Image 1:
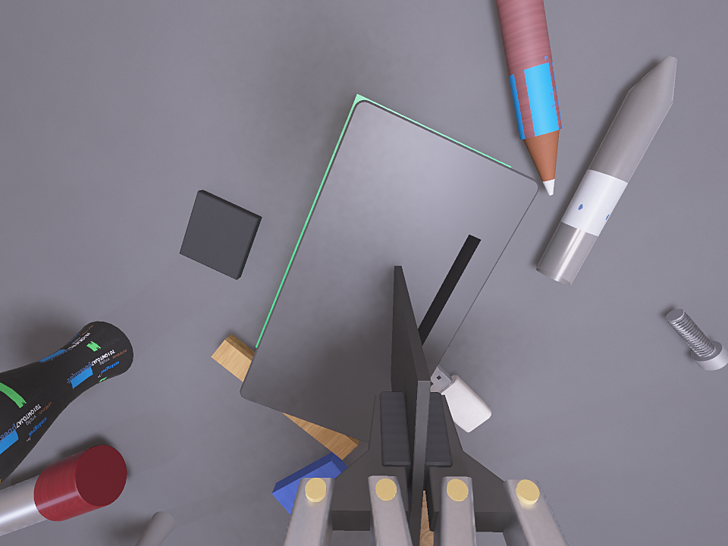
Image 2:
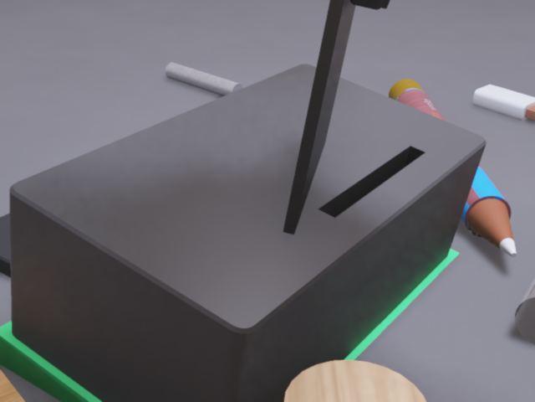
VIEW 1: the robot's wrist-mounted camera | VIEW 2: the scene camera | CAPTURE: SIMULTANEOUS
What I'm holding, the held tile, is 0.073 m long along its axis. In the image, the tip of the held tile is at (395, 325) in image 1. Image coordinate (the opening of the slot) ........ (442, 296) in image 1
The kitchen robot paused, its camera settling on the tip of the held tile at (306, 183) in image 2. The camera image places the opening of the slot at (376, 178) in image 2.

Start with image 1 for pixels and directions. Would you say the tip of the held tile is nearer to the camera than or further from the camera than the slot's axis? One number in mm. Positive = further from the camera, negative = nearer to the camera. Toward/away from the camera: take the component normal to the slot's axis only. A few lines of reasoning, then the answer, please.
Image 1: tip at (395, 325), slot at (442, 296)
Image 2: tip at (306, 183), slot at (376, 178)
Let g be the gap along the axis, d the offset away from image 1's camera, and s the offset to the right in image 1
s ≈ -19.8 mm
In image 1 it looks 3.1 mm out along the axis: 0.42 g + 0.9 d + 0.13 s = 3.1
In image 2 it looks -5.7 mm out along the axis: 0.88 g - 0.45 d + 0.15 s = -5.7
Solving: g = 0.1 mm, d = 6.3 mm
Answer: +6.3
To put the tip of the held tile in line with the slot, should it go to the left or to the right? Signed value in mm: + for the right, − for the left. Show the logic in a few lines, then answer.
Tip at (395, 325), slot at (442, 296)
Gap along the axis ≈ 0.2 mm
Pushed straight in, it lands at (395, 325)
Its miss has a component of 52.4 px to the left
Scale that way ≈ 2.65 px/mm
Offset = 52.4 / 2.65 = 19.8 mm
Answer: +19.8
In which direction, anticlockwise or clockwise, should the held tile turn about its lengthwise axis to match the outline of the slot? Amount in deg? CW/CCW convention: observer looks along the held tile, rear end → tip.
clockwise, 23 degrees
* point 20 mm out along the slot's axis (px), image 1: (452, 320)
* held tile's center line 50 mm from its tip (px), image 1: (408, 407)
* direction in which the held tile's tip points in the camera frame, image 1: [0.01, -0.34, 0.94]
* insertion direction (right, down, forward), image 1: [0.01, -0.34, 0.94]
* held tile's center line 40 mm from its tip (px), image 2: (338, 32)
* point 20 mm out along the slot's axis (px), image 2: (394, 110)
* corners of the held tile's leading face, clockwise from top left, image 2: (315, 141), (325, 143), (294, 235), (282, 232)
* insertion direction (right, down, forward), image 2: [-0.16, 0.84, 0.52]
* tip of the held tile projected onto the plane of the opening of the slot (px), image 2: (305, 184)
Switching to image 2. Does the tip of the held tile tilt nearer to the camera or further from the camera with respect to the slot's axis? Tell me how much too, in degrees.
0 degrees
